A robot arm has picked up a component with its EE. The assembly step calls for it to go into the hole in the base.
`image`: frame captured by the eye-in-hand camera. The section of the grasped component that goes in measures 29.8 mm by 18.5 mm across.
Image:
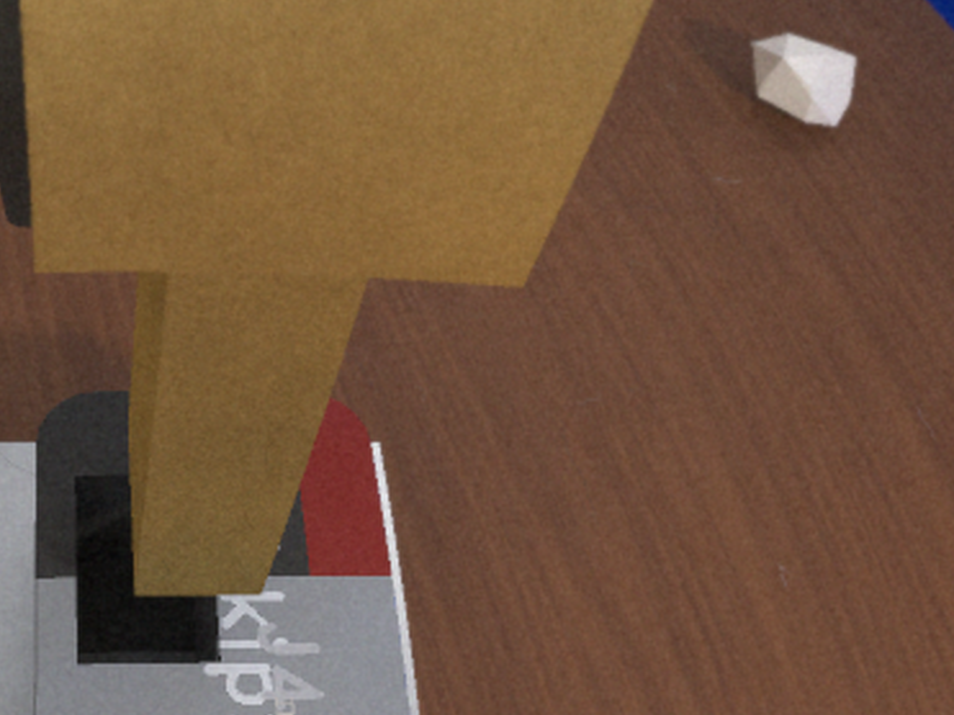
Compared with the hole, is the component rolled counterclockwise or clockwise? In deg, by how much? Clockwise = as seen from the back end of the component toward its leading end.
0°

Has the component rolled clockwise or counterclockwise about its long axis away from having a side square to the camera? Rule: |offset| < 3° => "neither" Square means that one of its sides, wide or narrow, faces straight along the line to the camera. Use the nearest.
Counterclockwise

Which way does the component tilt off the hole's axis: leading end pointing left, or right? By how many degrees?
0°

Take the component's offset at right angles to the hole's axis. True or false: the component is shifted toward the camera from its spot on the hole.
False
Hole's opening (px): (145, 565)
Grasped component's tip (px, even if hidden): (191, 509)
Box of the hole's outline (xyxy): [75, 474, 220, 664]
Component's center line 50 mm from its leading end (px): (230, 292)
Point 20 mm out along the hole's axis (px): (152, 501)
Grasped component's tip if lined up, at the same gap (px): (148, 539)
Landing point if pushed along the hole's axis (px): (186, 536)
